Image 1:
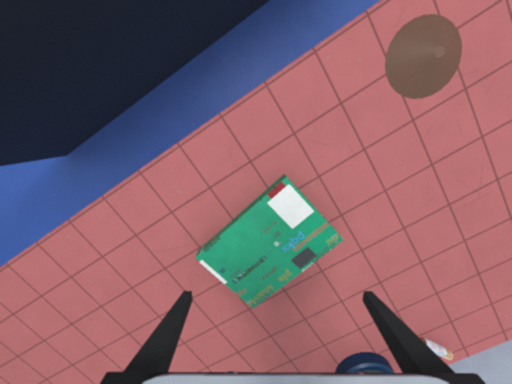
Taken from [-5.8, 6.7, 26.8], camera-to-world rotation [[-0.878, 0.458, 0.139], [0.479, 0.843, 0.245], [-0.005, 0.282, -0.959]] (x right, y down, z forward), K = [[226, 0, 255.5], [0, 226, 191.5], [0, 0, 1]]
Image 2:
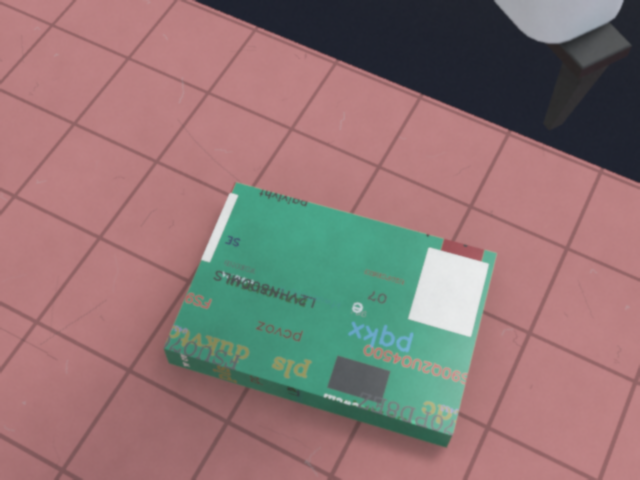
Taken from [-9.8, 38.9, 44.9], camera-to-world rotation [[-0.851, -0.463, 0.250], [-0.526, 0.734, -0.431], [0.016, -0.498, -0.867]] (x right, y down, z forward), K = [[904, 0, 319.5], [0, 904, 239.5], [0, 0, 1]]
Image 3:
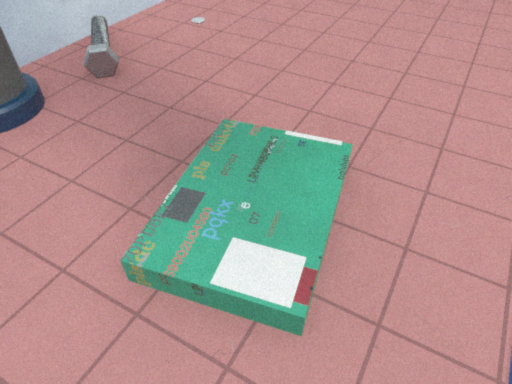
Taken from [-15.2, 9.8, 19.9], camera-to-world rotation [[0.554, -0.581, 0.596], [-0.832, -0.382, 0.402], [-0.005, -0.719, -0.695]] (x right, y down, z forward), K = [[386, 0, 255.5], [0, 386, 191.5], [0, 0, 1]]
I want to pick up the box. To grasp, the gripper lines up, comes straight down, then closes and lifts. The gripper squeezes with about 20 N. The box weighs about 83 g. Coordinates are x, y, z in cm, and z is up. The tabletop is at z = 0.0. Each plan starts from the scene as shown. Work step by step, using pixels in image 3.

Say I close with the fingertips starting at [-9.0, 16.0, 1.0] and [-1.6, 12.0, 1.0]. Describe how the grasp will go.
Open fingertips: [224, 343] and [357, 276]
Their height above the table: 1.0 cm
Way in: clear.
The fingers overlap it by 1.0 cm from their tips.
They meet a corner or a slope.
That's too steep for friction to hold.
Answer: It slips out as the fingers close.

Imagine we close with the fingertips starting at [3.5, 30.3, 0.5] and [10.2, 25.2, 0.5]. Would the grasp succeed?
Open fingertips: [179, 136] and [271, 118]
Their height above the table: 0.5 cm
Way in: clear.
Between the pads: nothing. They close 0.7 cm to the side of it.
Answer: No
